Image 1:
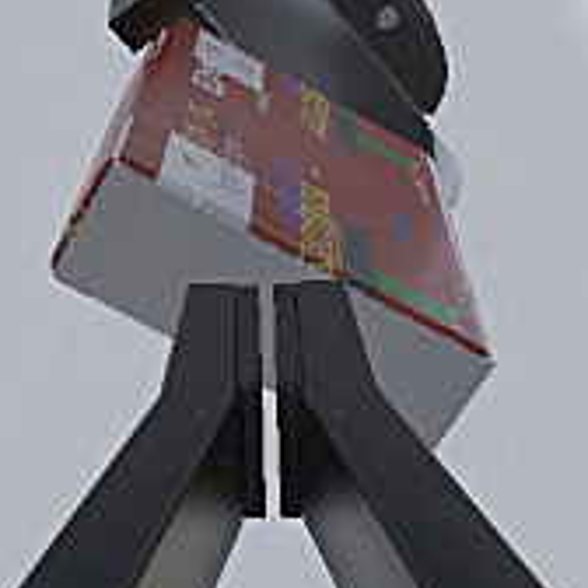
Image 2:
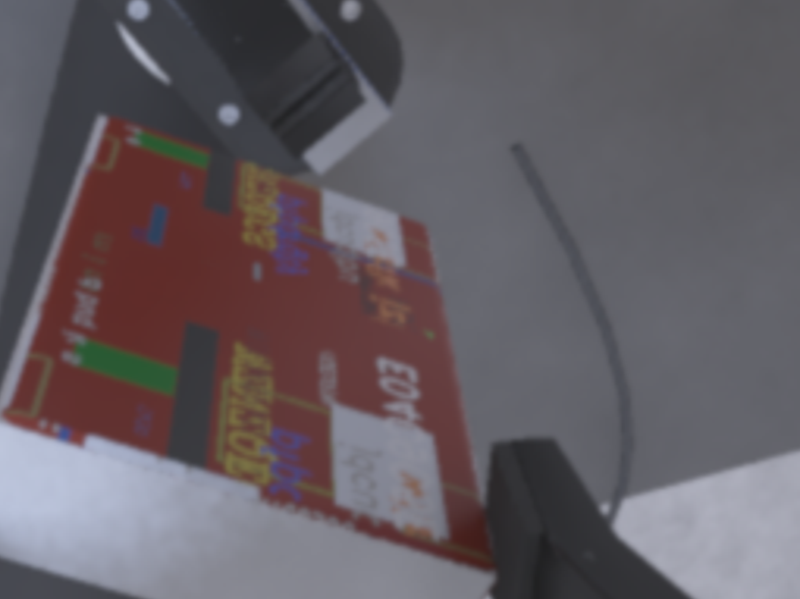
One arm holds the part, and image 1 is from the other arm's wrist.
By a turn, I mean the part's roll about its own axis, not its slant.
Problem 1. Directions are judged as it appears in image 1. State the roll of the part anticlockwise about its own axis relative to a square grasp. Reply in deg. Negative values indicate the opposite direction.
21
